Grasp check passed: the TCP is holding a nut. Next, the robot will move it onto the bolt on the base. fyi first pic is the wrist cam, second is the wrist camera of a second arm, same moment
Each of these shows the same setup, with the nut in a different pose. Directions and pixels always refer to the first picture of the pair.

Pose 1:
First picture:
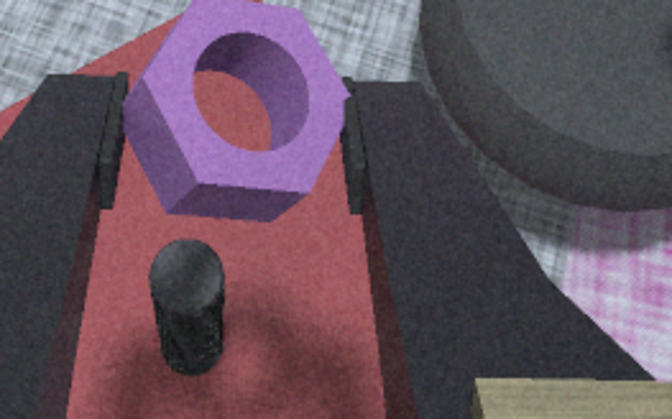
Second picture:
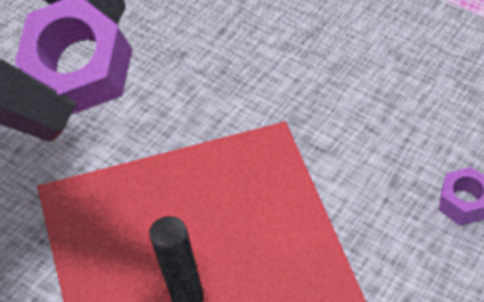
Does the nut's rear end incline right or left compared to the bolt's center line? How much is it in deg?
20° right
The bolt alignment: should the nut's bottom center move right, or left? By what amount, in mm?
5 mm left
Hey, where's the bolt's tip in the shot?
x=186, y=274

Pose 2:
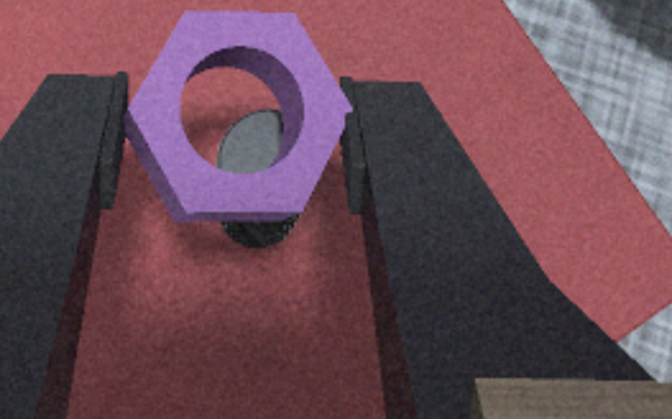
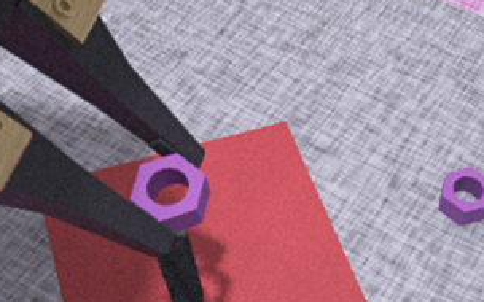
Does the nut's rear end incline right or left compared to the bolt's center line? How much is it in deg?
9° right
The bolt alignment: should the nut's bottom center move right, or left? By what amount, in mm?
5 mm right
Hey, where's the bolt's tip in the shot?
x=269, y=161
